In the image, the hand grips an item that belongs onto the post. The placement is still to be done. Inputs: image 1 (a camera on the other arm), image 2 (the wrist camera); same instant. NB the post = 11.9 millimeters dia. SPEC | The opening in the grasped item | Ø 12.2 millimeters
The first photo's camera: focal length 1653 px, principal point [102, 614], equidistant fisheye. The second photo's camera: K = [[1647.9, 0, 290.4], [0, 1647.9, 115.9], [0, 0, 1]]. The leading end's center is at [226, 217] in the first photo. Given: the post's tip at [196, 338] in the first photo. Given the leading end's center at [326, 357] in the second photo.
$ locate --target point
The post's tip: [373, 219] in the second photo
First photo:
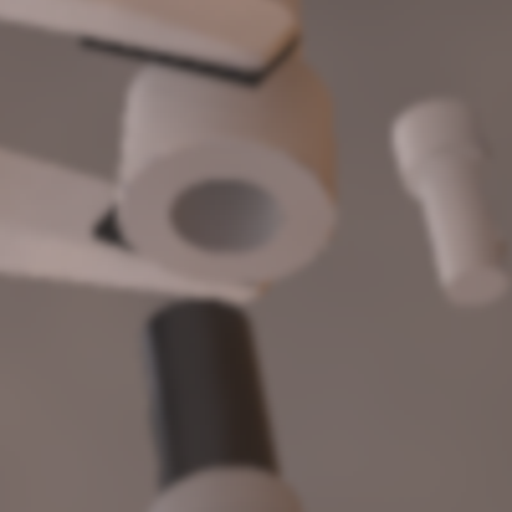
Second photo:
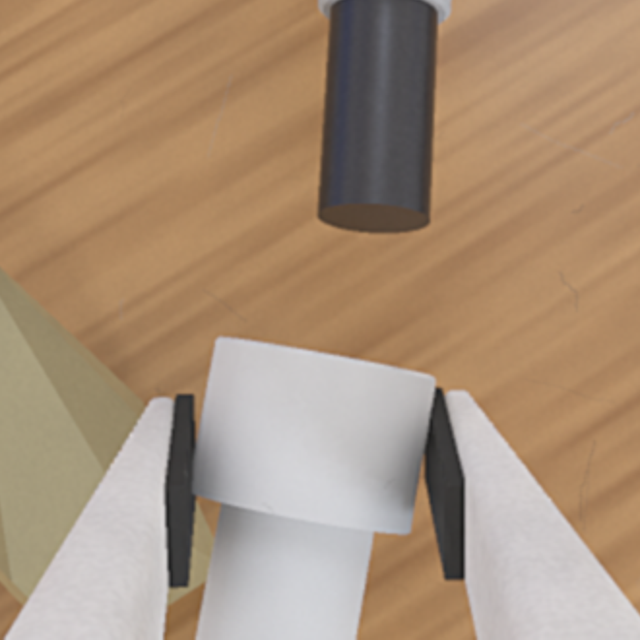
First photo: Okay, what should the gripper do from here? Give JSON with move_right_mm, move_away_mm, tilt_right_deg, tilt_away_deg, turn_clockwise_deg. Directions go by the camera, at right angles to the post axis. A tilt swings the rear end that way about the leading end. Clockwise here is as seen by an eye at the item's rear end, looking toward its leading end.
{"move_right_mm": -5.2, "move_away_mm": 3.4, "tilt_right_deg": -10, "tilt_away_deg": 6, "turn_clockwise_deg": 0}

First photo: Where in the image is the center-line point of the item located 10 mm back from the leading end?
[228, 151]

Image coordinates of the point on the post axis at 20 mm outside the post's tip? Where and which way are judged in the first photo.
[176, 212]

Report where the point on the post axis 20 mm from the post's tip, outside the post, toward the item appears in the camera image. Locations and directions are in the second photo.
[363, 411]

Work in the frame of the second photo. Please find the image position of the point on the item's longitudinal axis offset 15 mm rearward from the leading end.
[300, 501]

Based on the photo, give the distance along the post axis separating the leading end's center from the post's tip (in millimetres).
13.9

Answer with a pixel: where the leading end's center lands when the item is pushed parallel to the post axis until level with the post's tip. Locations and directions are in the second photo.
[333, 228]

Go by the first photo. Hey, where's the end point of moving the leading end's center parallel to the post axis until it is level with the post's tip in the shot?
[243, 306]
